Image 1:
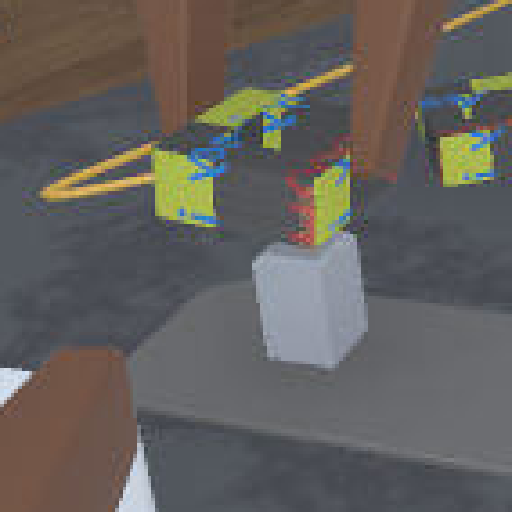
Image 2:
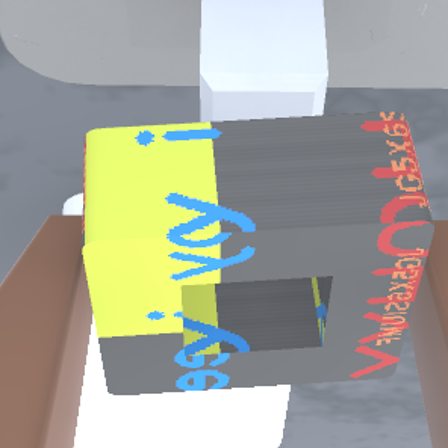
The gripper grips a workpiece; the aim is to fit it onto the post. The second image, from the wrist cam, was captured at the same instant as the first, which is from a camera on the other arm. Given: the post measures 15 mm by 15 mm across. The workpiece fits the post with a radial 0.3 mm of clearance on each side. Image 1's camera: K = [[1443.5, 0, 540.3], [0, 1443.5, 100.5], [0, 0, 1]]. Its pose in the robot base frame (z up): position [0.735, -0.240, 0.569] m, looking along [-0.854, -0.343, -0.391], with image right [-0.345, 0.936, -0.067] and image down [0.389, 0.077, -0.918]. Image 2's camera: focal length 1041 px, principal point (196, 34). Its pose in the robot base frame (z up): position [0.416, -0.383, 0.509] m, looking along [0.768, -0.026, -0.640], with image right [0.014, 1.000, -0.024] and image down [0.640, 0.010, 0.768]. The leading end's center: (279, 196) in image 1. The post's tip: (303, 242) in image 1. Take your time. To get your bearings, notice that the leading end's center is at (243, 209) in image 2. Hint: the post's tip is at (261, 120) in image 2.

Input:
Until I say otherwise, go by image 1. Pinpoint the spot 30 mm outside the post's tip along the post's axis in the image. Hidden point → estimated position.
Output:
(282, 101)
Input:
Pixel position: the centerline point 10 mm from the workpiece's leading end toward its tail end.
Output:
(278, 149)
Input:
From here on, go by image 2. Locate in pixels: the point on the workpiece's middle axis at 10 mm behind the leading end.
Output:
(251, 286)
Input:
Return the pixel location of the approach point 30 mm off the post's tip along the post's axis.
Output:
(266, 360)
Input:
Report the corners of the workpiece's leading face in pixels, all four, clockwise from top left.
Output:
(82, 127), (408, 108), (373, 276), (107, 292)
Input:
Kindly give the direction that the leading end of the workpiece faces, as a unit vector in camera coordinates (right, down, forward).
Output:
[-0.06, -0.73, 0.69]
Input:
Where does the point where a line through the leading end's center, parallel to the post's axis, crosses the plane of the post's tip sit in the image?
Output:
(242, 131)
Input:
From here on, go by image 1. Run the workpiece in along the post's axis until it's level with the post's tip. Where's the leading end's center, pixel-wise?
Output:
(287, 246)
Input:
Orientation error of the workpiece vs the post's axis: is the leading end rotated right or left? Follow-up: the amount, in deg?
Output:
left, 6°
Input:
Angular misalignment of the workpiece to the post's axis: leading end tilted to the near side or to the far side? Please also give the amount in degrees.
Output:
0°
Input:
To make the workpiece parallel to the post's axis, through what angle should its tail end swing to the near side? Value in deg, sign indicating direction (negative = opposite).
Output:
0
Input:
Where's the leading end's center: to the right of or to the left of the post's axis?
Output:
left
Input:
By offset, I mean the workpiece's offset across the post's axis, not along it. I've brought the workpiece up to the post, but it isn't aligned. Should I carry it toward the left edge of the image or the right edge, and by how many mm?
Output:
The right edge, 3.2 mm
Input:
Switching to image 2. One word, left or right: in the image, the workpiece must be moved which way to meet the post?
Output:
right
